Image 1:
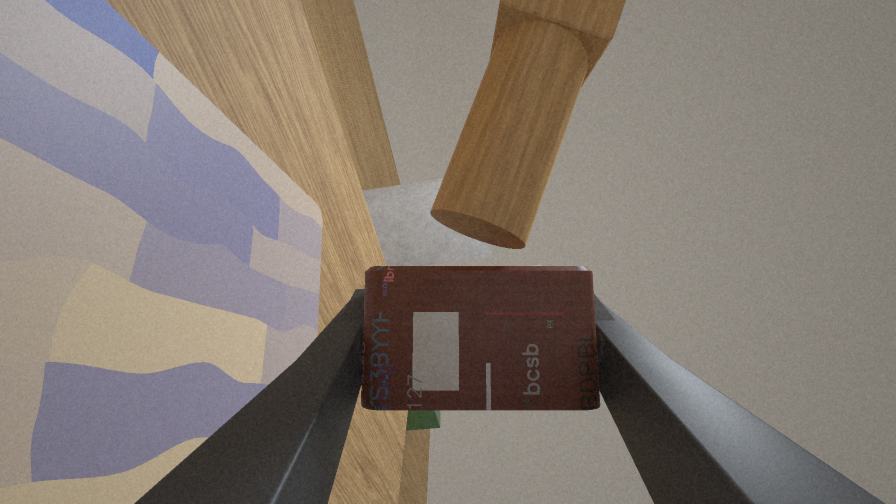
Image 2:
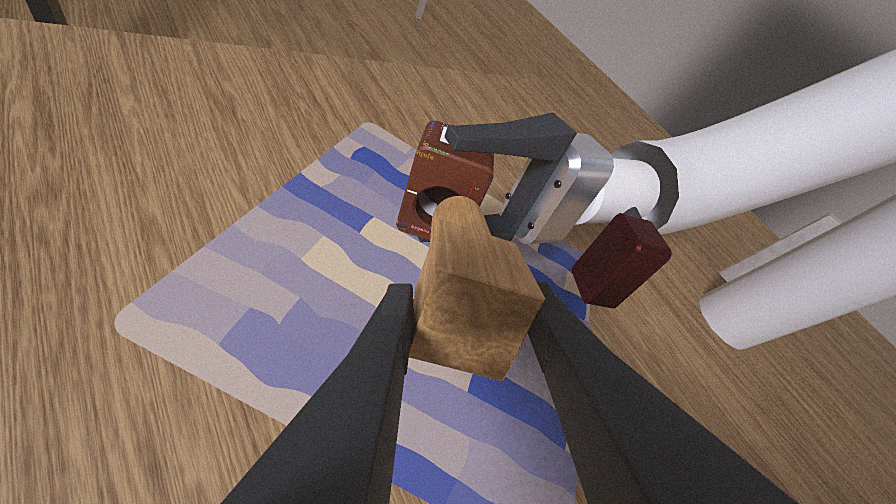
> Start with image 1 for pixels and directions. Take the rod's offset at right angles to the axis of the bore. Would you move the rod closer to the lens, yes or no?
No
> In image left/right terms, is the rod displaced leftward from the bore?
No
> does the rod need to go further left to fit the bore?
yes
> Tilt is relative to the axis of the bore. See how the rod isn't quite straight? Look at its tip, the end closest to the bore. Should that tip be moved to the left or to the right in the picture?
Right
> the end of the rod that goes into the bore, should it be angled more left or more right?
right
